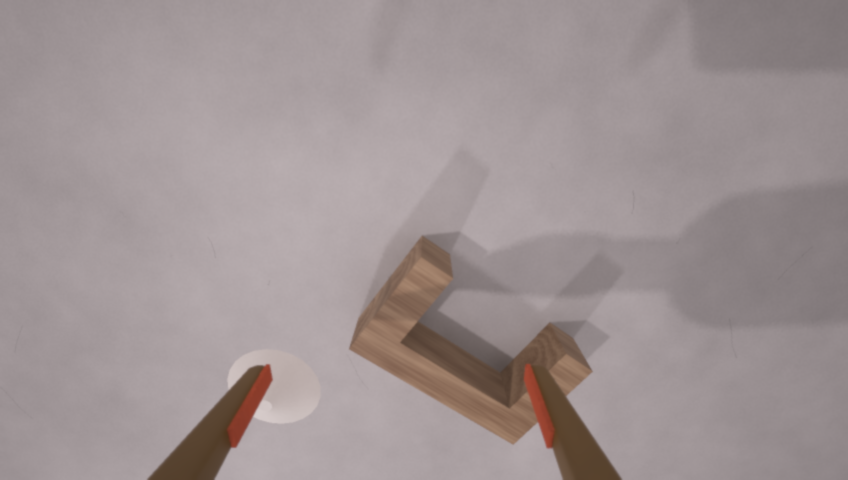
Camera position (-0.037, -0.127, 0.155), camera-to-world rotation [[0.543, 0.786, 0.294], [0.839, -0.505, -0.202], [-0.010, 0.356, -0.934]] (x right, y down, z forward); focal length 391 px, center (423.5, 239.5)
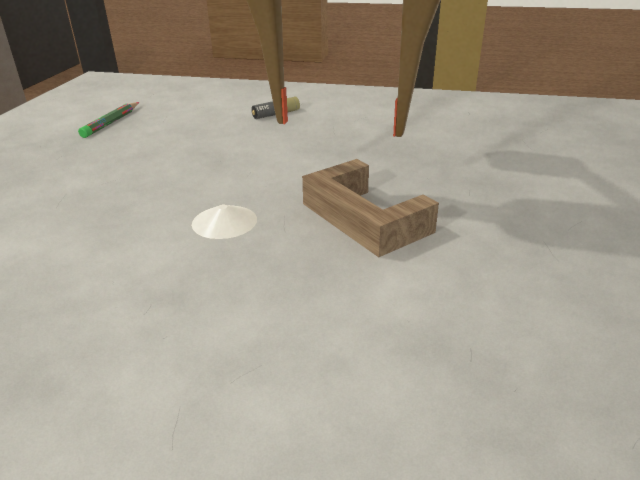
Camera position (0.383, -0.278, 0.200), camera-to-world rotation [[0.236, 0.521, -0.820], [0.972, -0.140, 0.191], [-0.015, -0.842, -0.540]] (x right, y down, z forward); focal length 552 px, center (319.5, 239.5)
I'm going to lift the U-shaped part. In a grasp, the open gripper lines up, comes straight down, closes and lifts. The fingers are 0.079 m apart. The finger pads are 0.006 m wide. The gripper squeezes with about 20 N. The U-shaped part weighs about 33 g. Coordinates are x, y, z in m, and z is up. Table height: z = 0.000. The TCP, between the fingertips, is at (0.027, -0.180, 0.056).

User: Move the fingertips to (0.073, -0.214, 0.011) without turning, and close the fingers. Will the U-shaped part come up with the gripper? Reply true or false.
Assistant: false
